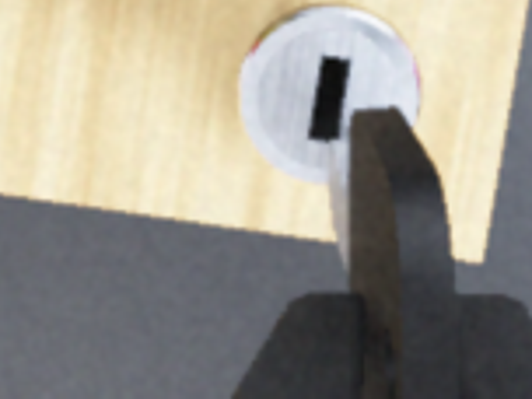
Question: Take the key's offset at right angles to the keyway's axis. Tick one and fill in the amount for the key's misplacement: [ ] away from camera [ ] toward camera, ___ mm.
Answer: Away from camera, 6.1 mm
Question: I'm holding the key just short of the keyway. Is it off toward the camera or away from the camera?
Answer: It's off away from the camera.
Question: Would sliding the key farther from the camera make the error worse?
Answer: Yes
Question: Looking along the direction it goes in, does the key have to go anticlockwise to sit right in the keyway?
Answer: No
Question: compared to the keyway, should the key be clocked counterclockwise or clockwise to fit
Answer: clockwise
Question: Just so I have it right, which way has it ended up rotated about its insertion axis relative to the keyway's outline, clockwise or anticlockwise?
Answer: Anticlockwise
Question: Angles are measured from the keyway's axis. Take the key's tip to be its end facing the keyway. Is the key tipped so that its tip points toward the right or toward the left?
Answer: Its tip points toward the left.
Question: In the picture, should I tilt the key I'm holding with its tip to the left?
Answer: No
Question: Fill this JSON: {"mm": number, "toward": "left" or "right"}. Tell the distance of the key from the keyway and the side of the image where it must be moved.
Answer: {"mm": 1.4, "toward": "left"}
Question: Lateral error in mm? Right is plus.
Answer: 1.4 mm
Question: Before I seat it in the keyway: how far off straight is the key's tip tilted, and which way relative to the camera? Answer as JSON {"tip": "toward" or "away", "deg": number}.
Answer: {"tip": "away", "deg": 14}
